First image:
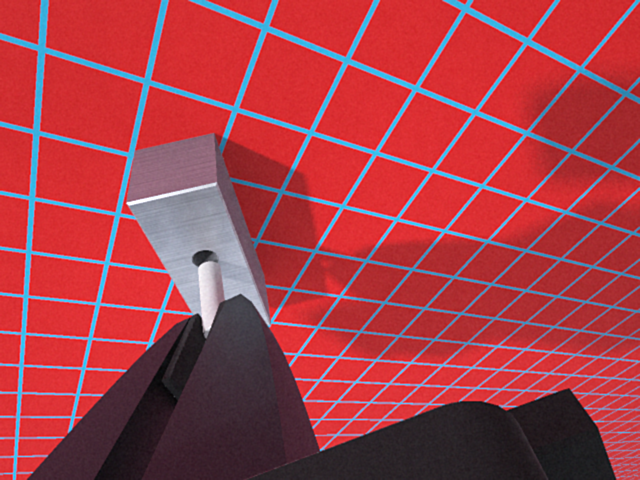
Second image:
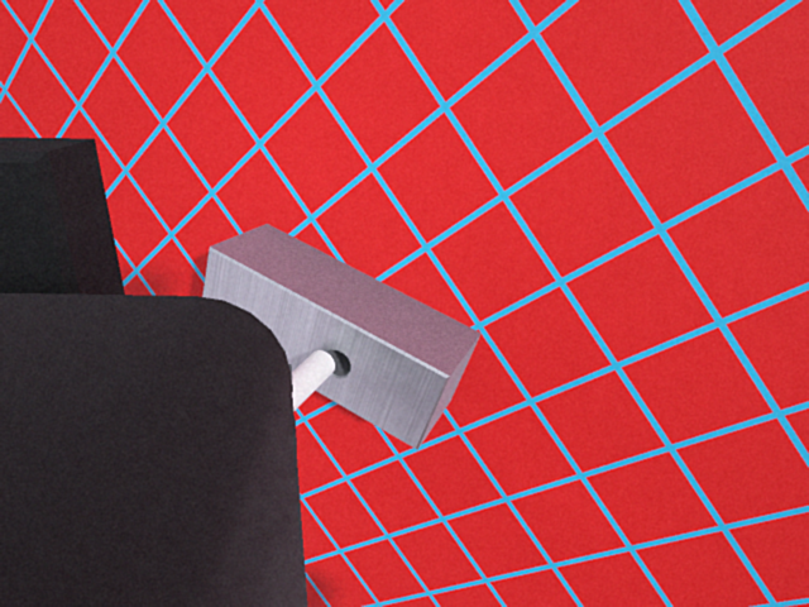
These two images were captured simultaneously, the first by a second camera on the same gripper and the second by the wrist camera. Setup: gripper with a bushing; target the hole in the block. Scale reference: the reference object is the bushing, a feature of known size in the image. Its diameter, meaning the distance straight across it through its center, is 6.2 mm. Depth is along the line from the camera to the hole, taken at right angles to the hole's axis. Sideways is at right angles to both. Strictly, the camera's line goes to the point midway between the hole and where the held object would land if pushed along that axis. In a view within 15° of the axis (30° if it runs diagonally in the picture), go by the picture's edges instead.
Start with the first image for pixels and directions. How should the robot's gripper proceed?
Tilt the bushing's rear end 3° left and 2° to the far side, pivoting on its leading end. Shift the bushing 1 mm left and 3 mm to the near side. Then slide it straight in.
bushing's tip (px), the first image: [209, 269]
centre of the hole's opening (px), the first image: [205, 259]
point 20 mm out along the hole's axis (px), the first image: [206, 318]
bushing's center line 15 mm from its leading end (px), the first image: [214, 311]
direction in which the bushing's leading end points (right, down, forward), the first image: [-0.24, -0.67, 0.70]
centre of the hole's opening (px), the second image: [337, 364]
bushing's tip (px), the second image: [323, 362]
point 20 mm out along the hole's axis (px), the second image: [286, 409]
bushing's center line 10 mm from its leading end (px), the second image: [298, 386]
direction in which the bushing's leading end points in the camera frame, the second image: [0.41, -0.42, 0.81]
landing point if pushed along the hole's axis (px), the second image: [326, 359]
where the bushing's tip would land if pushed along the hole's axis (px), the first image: [209, 265]
